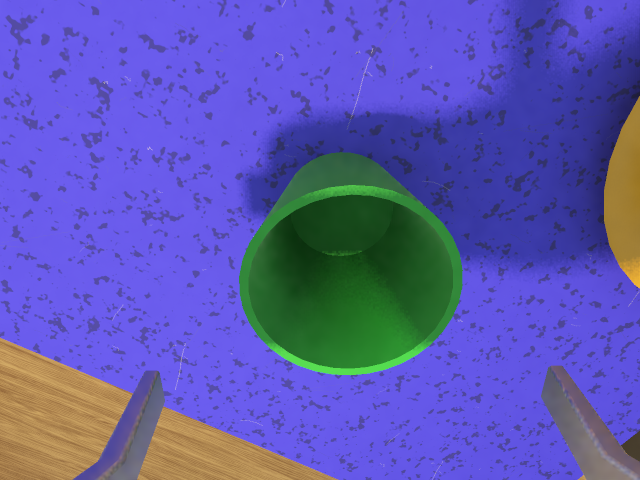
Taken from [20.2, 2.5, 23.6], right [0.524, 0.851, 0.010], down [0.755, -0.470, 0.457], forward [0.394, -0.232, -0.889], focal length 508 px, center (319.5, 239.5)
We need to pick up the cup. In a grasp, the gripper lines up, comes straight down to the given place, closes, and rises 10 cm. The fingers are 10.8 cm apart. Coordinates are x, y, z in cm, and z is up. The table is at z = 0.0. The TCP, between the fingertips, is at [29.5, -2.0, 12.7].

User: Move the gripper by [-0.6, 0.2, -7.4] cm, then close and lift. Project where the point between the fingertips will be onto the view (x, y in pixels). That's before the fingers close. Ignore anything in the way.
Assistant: [337, 243]

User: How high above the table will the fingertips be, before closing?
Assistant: 5.3 cm

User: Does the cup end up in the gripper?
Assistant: Yes.

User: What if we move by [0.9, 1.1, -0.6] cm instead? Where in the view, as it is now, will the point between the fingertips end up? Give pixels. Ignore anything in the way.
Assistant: [400, 374]

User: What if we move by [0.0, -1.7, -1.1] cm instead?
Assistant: [302, 382]
